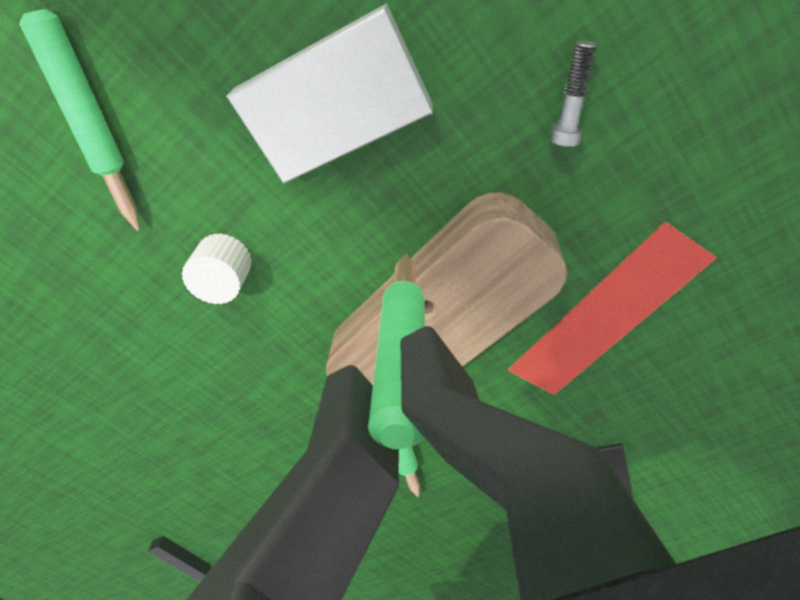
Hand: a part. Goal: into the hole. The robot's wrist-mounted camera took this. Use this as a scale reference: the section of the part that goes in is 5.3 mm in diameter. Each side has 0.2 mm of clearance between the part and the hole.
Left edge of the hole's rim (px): x=416, y=308
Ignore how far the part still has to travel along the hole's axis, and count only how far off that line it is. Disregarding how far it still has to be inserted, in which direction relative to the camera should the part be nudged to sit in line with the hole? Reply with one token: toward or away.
away
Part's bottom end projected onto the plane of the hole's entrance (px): x=409, y=217
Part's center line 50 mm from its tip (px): x=400, y=371
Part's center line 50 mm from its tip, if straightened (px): x=392, y=390
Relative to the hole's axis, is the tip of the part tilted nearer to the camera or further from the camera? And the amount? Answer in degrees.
Further, 6 degrees
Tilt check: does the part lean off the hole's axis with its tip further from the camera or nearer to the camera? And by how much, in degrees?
Further, 6 degrees
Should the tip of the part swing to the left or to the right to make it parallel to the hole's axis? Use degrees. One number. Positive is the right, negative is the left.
+2
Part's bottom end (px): x=405, y=255
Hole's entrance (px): x=425, y=309
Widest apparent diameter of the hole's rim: 17 px
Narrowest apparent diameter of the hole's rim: 14 px
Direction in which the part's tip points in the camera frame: [0.03, -0.51, 0.86]
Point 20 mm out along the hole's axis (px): x=423, y=349
